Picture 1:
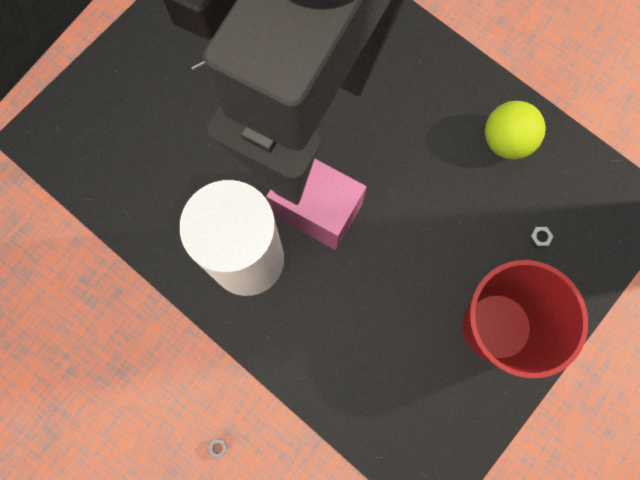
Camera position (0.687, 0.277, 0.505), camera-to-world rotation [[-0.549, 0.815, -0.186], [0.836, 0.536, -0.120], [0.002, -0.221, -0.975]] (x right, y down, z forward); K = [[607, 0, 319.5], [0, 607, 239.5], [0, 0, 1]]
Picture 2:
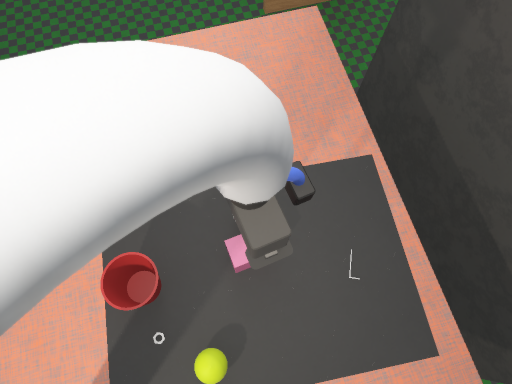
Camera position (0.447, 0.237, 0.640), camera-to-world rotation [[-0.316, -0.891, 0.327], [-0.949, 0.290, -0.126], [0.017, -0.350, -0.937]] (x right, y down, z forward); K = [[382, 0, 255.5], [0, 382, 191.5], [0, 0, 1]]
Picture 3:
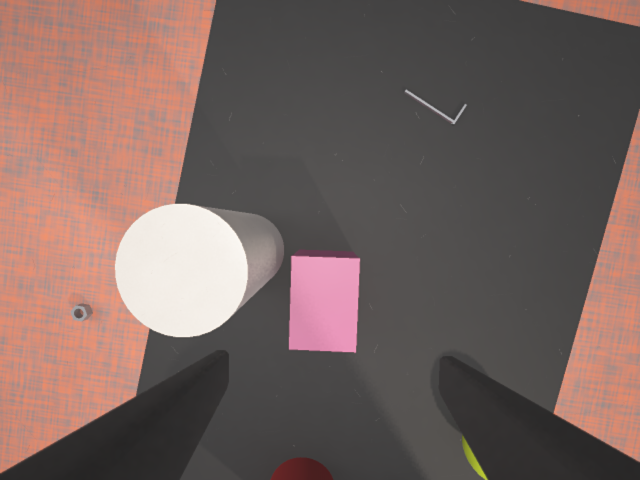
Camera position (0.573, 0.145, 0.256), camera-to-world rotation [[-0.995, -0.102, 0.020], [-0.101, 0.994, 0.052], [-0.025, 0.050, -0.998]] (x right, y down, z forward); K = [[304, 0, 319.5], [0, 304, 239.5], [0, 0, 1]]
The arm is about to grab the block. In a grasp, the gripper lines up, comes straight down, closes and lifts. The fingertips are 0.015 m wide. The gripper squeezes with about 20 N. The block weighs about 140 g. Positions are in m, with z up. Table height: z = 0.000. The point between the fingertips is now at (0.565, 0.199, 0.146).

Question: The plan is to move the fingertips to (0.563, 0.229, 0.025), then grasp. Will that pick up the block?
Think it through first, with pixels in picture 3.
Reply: Open fingertips: (279, 332) and (380, 335)
Their height above the table: 0.025 m
Way in: clear.
The fingers overlap it by 0.029 m from their tips.
Width at the pads: 0.045 m
Once gripped, the pads press on it head-on.
Weight: about 140 g
Center of mass: (324, 295), 0.030 m horizontally from the middle of where it's gripped
The pads can hold that.
Answer: Yes.

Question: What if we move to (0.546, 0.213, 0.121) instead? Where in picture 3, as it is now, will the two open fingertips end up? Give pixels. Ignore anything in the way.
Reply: (286, 377) and (459, 382)

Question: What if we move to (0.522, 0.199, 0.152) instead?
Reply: (345, 391) and (573, 397)

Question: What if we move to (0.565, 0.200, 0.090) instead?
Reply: (261, 323) and (401, 327)

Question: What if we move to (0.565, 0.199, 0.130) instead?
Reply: (240, 350) and (425, 355)

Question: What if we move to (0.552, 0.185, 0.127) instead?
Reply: (277, 320) and (459, 324)

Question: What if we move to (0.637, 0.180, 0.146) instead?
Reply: (45, 300) and (251, 304)

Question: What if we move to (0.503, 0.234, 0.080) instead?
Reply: (364, 386) and (498, 390)

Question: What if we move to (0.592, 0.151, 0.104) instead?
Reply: (211, 231) and (366, 233)
